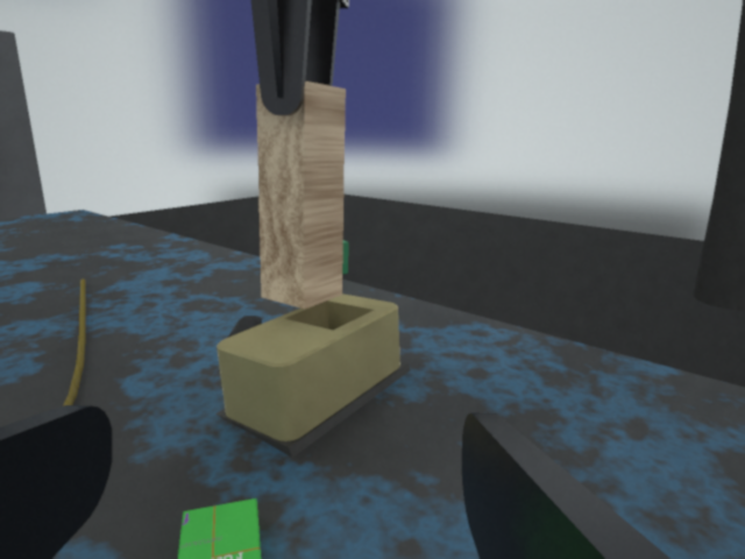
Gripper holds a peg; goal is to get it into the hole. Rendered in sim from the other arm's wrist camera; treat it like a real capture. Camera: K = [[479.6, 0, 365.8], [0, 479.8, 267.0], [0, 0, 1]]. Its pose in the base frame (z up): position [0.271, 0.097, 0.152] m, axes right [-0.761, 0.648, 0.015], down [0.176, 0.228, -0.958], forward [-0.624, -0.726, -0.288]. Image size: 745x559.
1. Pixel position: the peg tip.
(302, 296)

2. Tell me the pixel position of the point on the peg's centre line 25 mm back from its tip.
(302, 255)

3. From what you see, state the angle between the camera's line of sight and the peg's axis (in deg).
73

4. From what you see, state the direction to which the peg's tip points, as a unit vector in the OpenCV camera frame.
[-0.03, 0.97, 0.24]

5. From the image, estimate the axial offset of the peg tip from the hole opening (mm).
11.5

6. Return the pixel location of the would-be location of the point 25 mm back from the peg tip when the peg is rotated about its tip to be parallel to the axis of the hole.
(298, 255)

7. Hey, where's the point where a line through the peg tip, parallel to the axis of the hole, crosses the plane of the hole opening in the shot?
(303, 314)

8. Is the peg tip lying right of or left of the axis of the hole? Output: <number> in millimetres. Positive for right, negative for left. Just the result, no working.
-15.5

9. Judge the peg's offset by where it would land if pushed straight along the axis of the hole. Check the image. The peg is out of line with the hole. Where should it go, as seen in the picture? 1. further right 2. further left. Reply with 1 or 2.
1

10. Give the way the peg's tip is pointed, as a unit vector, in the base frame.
[0.04, 0.03, -1.00]

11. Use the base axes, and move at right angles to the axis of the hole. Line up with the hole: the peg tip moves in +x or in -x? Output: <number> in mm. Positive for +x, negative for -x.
-10.7

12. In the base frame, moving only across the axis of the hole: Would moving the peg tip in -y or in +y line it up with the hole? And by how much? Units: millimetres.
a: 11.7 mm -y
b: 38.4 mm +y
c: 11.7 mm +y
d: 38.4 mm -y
c

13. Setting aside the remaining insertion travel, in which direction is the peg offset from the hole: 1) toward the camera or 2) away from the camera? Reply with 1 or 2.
2

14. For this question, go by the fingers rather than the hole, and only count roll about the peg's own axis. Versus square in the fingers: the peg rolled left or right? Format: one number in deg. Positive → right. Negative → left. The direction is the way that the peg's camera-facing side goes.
-23

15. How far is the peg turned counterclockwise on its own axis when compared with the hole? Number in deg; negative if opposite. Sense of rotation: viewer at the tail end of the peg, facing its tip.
+2

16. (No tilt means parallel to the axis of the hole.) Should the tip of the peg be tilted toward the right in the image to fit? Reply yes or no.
yes

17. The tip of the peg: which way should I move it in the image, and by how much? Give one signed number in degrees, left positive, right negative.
-5°

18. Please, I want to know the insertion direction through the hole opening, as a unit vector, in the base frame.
[-0.02, 0.08, -1.00]
